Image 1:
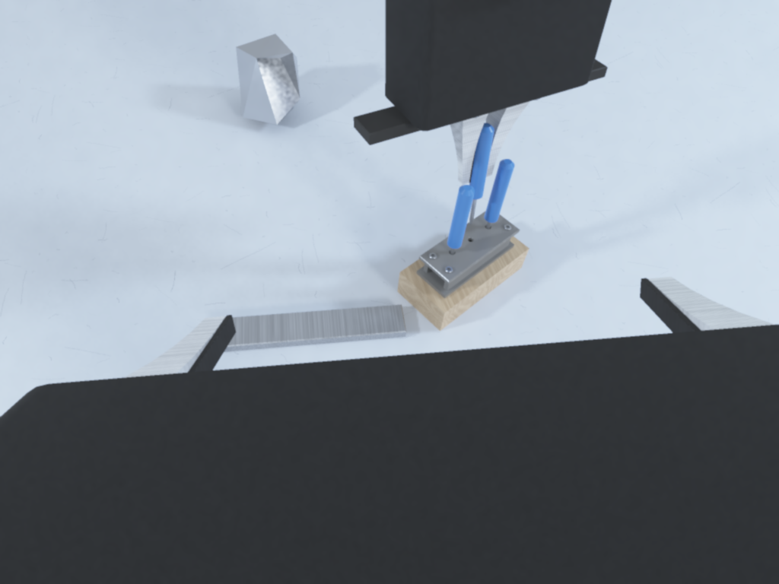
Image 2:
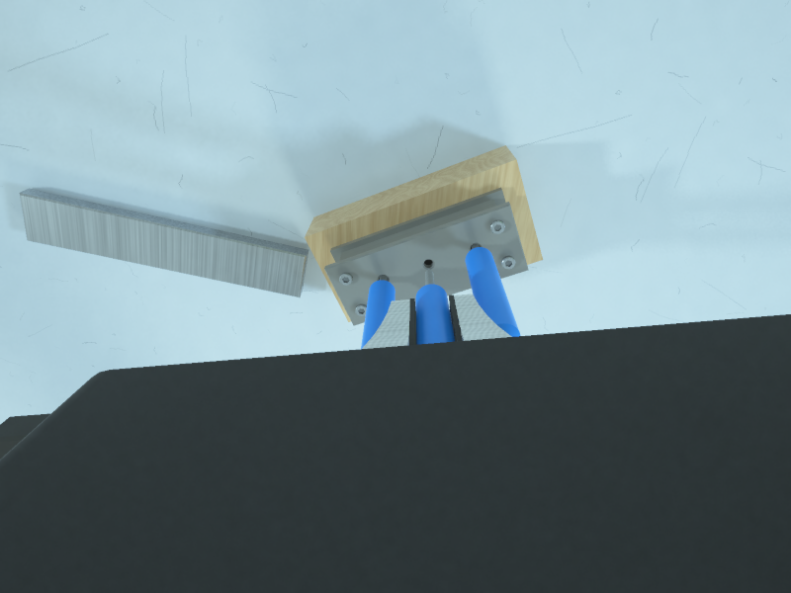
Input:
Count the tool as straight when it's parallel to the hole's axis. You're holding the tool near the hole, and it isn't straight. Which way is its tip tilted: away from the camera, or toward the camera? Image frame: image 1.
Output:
toward
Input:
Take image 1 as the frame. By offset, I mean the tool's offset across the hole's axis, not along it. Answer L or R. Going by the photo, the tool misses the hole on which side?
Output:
L
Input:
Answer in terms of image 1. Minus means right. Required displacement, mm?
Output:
-2.1 mm
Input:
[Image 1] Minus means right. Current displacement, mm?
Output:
2.1 mm
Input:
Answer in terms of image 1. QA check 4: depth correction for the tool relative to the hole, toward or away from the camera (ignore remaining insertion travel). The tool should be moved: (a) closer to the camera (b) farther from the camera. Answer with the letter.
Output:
a
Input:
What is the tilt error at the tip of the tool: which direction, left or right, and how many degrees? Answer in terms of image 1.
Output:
Right, 4.3°
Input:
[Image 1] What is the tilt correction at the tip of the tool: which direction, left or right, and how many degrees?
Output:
Left, 4.3°
